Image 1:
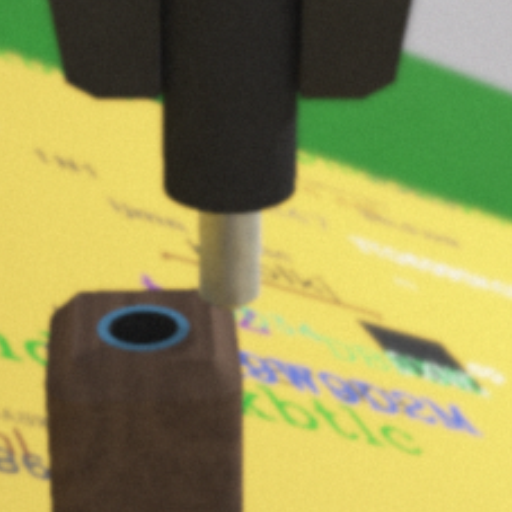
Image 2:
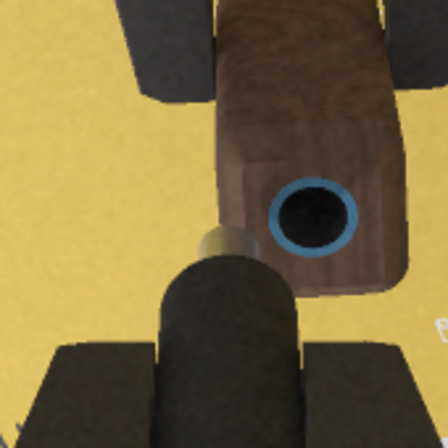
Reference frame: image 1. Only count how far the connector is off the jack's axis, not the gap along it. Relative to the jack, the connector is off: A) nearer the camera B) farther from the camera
B

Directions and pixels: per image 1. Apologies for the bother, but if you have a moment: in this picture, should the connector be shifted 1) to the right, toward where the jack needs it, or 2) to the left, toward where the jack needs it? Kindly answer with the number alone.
2

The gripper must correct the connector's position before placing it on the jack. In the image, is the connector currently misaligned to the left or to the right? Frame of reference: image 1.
To the right

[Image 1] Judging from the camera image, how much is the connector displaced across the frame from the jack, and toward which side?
8 mm toward the right
